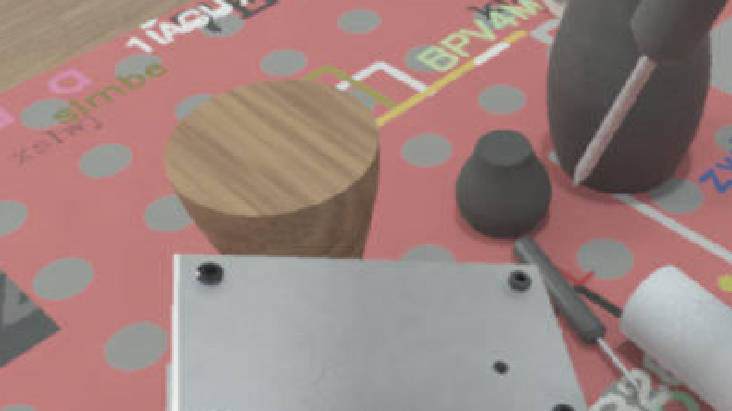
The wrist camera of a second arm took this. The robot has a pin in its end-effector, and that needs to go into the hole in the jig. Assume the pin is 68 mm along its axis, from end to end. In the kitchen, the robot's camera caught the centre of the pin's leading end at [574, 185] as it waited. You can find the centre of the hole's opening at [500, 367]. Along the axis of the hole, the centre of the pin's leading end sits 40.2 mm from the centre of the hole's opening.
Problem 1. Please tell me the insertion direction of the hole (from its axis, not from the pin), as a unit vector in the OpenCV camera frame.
[-0.26, 0.66, 0.71]
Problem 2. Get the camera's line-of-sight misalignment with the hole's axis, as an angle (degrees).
43
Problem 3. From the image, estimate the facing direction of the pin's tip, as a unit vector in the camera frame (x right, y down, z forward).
[-0.37, 0.60, 0.71]
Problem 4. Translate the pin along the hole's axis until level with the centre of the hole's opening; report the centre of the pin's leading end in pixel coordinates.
[496, 373]
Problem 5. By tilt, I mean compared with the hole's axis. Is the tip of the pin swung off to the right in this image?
No.
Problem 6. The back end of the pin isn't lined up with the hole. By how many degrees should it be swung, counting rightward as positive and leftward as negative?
-7°
